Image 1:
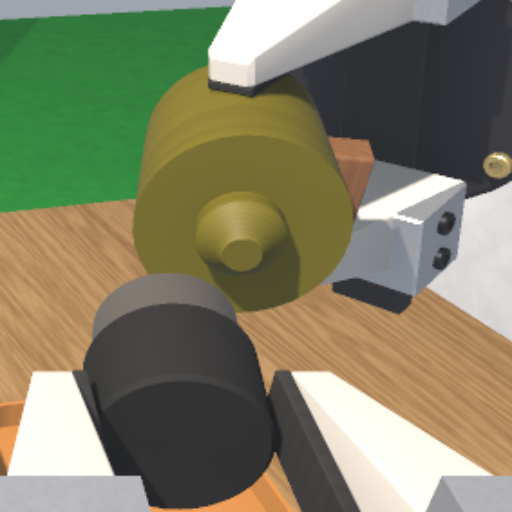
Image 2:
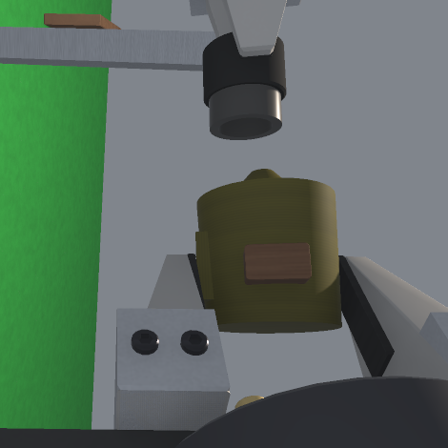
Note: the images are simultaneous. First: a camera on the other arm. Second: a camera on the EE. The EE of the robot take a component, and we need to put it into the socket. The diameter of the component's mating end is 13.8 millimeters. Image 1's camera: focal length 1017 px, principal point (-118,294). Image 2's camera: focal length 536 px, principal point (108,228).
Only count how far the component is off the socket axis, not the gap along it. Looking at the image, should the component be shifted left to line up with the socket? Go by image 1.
Yes
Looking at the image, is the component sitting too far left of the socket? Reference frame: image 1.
No
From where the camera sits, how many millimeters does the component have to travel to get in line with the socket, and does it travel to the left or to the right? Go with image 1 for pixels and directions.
13 mm, to the left
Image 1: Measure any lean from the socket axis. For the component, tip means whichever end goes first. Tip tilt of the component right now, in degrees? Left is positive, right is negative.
+5°
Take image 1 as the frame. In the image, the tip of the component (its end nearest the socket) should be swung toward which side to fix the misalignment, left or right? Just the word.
right
